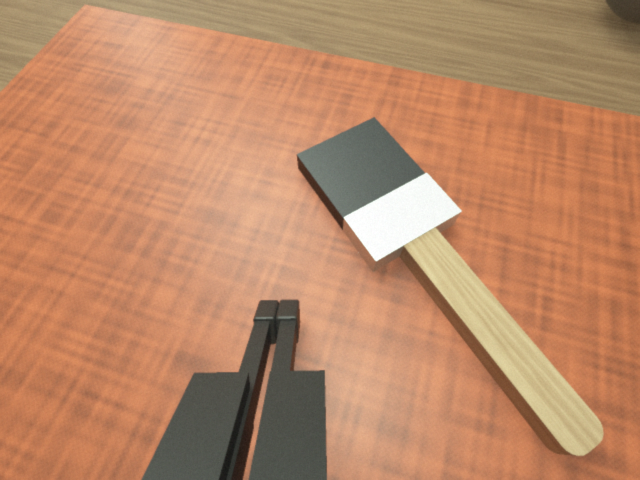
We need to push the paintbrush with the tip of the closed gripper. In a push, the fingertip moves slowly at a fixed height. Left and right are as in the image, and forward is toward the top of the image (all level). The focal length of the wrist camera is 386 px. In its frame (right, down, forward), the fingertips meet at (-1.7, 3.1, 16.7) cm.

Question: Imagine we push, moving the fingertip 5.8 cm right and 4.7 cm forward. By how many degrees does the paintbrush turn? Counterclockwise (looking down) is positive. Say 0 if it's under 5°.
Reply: -20
